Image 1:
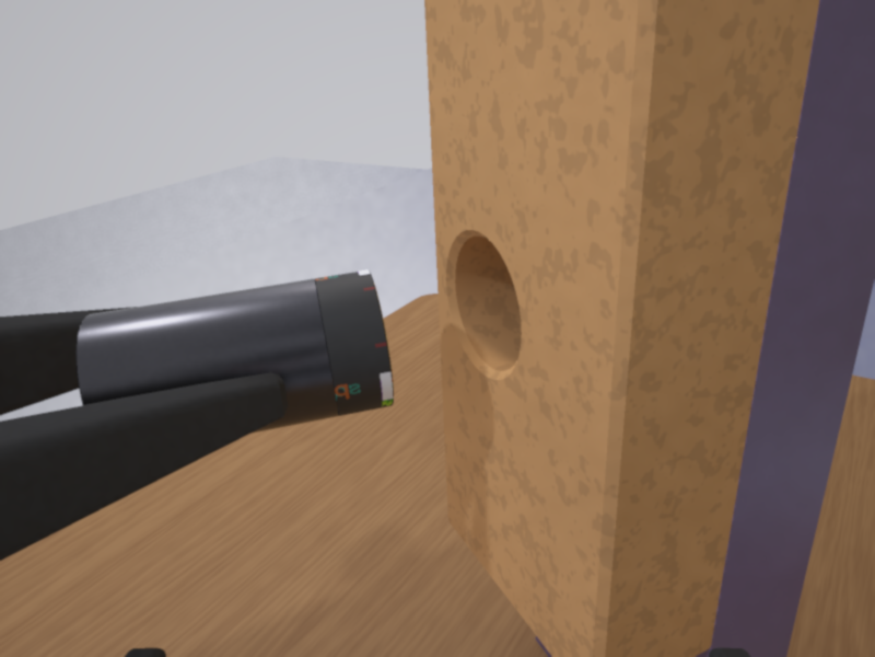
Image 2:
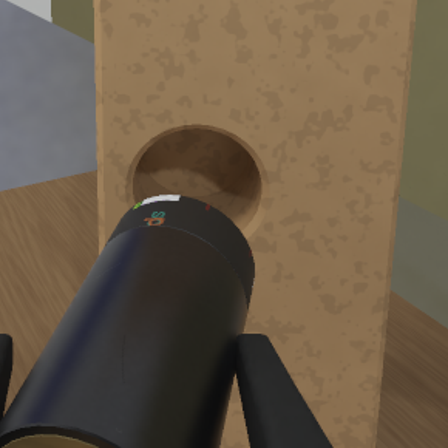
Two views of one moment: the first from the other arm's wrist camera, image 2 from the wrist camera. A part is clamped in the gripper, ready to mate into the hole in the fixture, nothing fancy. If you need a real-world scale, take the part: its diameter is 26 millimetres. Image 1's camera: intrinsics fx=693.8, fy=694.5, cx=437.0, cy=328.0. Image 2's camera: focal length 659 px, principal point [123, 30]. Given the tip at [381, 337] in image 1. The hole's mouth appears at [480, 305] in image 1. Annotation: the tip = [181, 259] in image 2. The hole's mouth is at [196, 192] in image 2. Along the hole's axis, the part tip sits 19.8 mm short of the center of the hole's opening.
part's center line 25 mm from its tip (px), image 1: [246, 361]
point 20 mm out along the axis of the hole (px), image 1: [385, 328]
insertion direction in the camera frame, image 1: [0.90, -0.22, 0.38]
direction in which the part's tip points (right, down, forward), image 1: [0.97, -0.17, 0.17]
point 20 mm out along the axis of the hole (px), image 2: [199, 244]
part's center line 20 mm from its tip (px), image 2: [151, 336]
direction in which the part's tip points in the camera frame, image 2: [0.31, -0.26, 0.91]
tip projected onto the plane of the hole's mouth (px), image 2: [181, 205]
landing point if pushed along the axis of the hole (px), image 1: [473, 315]
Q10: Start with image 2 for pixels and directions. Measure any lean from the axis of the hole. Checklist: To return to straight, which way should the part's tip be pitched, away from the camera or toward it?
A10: The tip should be pitched 2.2° away from the camera.
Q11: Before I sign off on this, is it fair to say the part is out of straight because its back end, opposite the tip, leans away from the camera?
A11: Yes
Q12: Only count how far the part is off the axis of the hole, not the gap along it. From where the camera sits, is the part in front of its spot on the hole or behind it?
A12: behind
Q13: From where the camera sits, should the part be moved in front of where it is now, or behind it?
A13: in front
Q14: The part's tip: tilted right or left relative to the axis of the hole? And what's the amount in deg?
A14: 13.1° right
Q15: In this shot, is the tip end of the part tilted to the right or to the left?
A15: It's tilted to the right.
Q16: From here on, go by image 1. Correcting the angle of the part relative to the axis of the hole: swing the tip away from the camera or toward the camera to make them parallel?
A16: away
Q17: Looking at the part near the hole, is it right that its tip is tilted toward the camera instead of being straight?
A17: Yes
